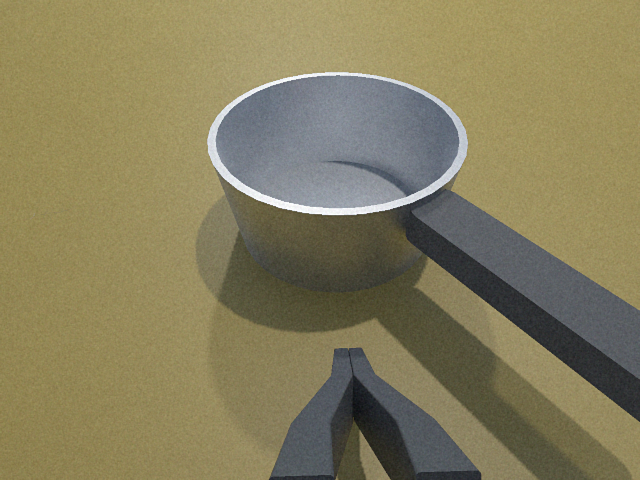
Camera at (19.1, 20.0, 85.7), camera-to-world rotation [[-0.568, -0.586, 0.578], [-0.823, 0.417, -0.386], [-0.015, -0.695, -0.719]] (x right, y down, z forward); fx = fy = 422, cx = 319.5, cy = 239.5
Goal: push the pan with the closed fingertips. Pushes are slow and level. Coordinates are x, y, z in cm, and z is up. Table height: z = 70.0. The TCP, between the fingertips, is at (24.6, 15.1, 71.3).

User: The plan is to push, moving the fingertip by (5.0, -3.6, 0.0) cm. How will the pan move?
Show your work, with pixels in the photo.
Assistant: The push goes from (348, 369) to (344, 246).
In the photo, it goes mostly up.
The center of mass is at (344, 193). Projected to the push's height, it's at (344, 206).
The push's line passes through the center of mass.
Pushing up, through the center of mass, slides it with almost no turn.
Answer: It slides along with almost no turn.

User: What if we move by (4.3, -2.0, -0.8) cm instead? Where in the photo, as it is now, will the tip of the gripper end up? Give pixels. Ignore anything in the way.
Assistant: (326, 282)

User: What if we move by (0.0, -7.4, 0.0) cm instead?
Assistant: (485, 277)

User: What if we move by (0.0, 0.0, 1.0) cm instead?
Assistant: (349, 355)

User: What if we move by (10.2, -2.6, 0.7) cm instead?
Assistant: (270, 185)
